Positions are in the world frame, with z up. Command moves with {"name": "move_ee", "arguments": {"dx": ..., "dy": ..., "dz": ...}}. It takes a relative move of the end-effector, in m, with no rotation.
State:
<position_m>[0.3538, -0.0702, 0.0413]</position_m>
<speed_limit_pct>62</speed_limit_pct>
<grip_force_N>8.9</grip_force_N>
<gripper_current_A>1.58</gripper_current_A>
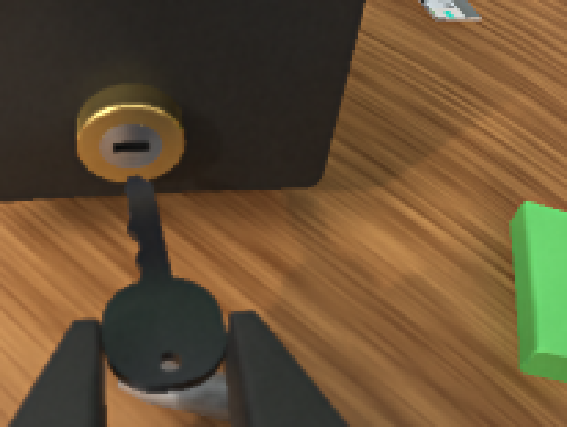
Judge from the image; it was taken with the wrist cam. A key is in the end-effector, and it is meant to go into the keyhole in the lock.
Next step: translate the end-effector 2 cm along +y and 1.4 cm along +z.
{"name": "move_ee", "arguments": {"dx": 0.0000, "dy": 0.0200, "dz": 0.0140}}
